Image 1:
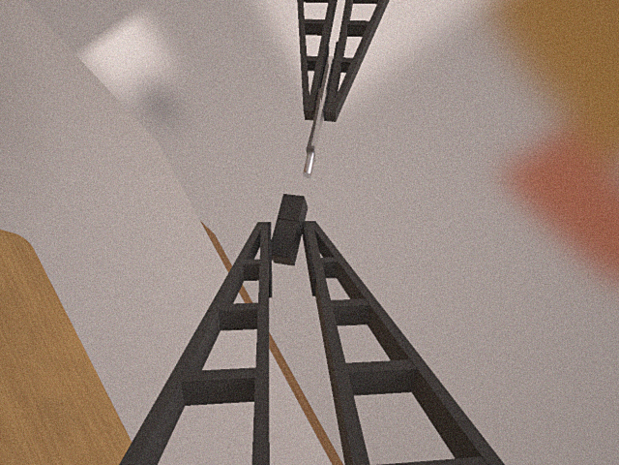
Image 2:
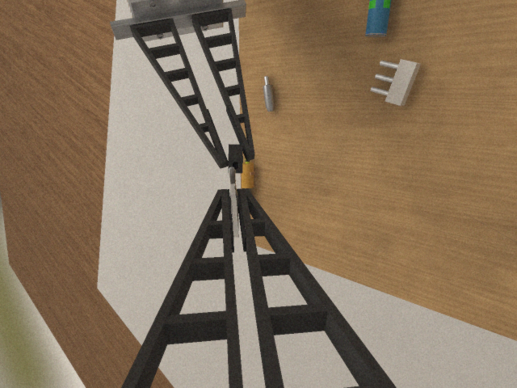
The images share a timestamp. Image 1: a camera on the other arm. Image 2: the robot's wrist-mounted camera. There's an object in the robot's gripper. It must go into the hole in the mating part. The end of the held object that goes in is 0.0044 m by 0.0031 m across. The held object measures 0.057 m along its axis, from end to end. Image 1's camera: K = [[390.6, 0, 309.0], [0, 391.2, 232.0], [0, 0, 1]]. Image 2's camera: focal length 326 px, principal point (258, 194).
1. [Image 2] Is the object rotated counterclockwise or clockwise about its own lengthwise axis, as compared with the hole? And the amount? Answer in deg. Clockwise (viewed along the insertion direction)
Can't tell exactly from this view: somewhere between 4 deg clockwise and 28 deg counterclockwise. I'd look again from closer, or from another side.
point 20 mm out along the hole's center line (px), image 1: (306, 155)
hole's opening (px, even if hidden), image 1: (296, 200)
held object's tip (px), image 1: (306, 175)
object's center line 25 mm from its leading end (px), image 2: (233, 191)
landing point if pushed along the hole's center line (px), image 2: (231, 163)
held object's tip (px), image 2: (231, 170)
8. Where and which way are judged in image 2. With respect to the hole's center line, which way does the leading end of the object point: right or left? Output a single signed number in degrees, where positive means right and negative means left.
-1
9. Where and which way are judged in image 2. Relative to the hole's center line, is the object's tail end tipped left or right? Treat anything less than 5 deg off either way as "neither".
neither
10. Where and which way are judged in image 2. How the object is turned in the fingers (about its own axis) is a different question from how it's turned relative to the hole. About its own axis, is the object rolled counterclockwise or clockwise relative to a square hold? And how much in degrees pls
Hard to tell from this view: somewhere between 27 deg clockwise and 5 deg counterclockwise. I'd look again from closer, or from another side.
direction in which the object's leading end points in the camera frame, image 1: [-0.18, 0.91, -0.36]
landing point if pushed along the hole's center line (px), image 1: (301, 199)
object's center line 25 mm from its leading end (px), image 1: (318, 121)
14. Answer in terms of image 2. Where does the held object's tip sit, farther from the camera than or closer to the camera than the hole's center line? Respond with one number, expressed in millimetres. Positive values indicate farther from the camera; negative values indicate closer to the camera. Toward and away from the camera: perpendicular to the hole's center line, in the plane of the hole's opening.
-1.4
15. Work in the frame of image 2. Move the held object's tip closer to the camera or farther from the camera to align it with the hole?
farther
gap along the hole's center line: 10.6 mm
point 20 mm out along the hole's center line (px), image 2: (236, 180)
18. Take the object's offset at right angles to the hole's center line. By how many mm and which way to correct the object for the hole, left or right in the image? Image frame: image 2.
2.1 mm right
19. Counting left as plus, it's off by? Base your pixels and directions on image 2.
2.1 mm
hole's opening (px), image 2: (235, 165)
